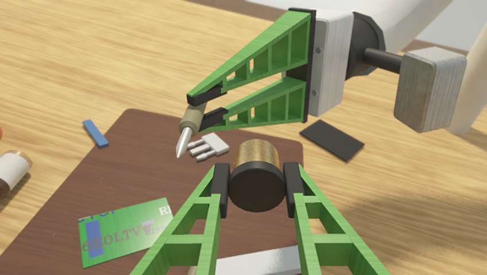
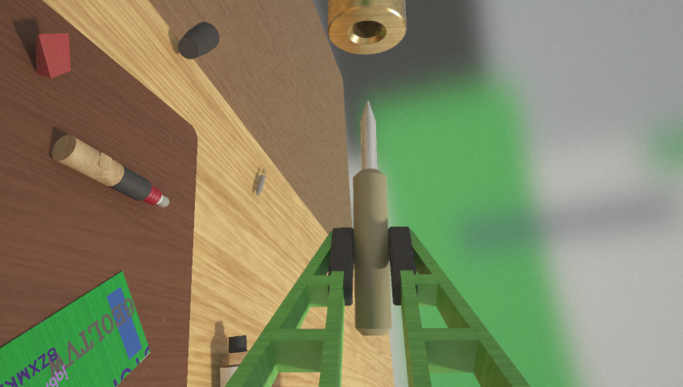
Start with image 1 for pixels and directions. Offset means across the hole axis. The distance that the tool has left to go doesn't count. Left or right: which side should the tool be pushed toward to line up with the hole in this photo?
right
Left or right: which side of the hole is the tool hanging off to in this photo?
left
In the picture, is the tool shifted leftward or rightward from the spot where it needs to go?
It's shifted leftward.
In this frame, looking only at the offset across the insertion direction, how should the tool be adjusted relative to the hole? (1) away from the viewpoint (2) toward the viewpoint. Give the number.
2
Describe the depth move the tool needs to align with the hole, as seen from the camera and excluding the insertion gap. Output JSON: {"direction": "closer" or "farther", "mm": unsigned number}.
{"direction": "closer", "mm": 8.4}
